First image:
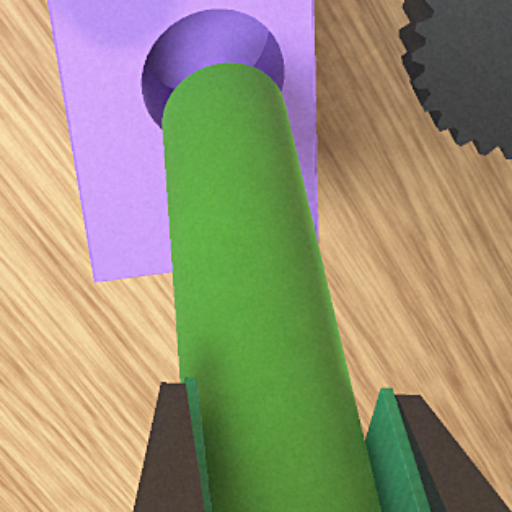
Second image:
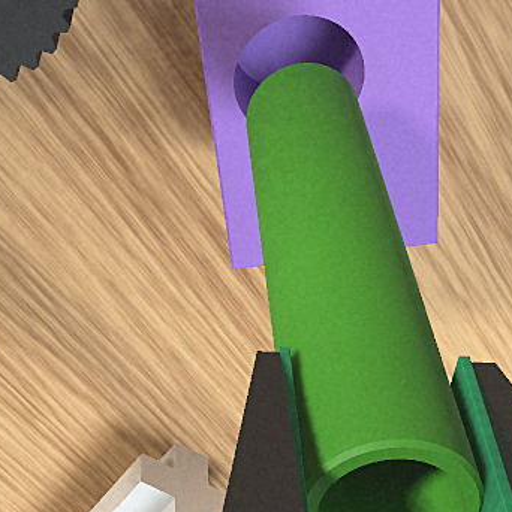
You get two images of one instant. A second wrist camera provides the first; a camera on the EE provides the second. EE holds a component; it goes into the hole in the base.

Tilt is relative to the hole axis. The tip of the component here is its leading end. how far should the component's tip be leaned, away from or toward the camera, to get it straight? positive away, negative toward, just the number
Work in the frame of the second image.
-2°
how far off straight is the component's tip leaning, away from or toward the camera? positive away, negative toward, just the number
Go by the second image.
+2°
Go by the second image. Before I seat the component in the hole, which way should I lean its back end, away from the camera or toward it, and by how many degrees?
Away from the camera, by 2 degrees.
